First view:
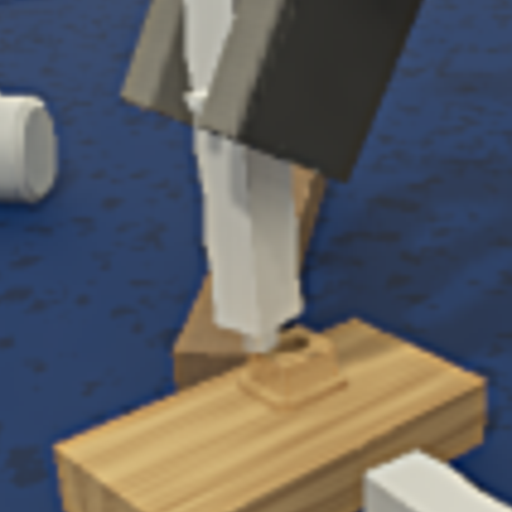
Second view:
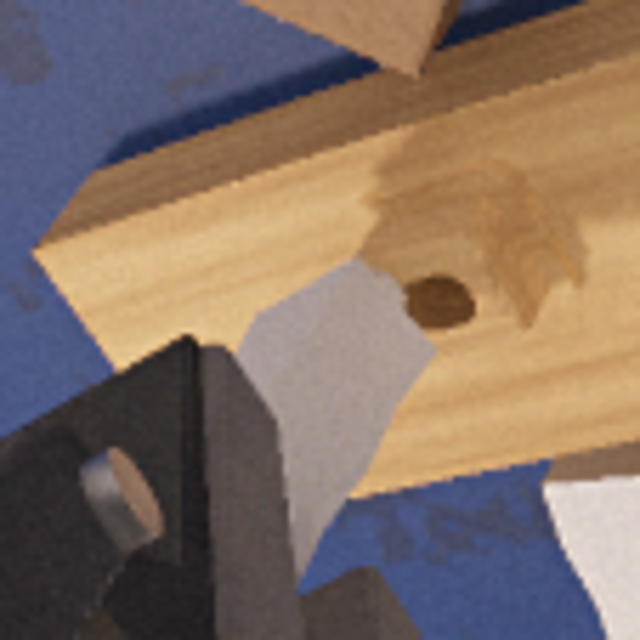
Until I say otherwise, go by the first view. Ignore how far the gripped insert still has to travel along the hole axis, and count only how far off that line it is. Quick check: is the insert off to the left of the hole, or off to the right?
It's off to the left.
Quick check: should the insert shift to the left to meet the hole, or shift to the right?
It should shift to the right.
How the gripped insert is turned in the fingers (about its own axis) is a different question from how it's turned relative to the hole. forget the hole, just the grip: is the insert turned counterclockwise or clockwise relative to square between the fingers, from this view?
counterclockwise
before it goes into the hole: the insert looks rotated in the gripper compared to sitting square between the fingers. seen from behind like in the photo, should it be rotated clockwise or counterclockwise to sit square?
clockwise
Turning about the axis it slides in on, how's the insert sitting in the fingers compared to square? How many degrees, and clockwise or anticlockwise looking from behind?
12.3 degrees anticlockwise
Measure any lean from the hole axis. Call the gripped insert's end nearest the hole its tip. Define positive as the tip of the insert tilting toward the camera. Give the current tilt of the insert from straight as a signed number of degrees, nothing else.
1.8
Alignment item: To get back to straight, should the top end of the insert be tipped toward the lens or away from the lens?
The top end should be tipped 1.8° toward the lens.
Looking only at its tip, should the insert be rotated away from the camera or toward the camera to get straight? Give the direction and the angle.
Away from the camera, 1.8°
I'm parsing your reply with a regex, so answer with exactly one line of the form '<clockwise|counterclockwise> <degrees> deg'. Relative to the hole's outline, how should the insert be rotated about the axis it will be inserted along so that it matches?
clockwise 12.3 deg
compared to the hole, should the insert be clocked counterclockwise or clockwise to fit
clockwise
